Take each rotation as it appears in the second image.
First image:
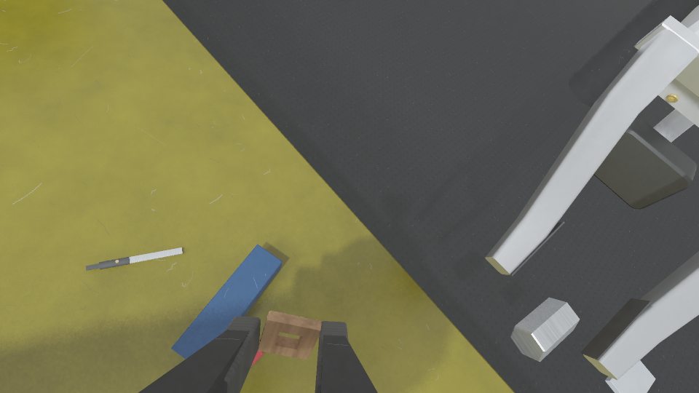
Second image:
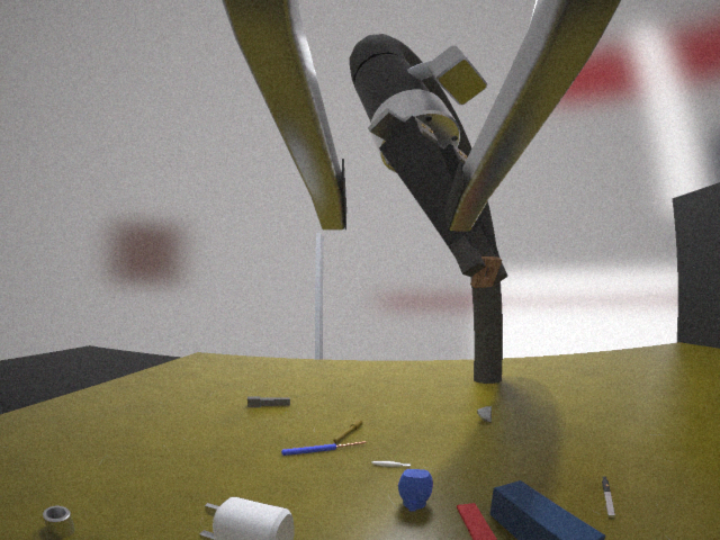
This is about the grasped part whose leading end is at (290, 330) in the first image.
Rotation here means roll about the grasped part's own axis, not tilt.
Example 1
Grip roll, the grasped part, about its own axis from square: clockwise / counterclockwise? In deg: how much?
Counterclockwise, 13°
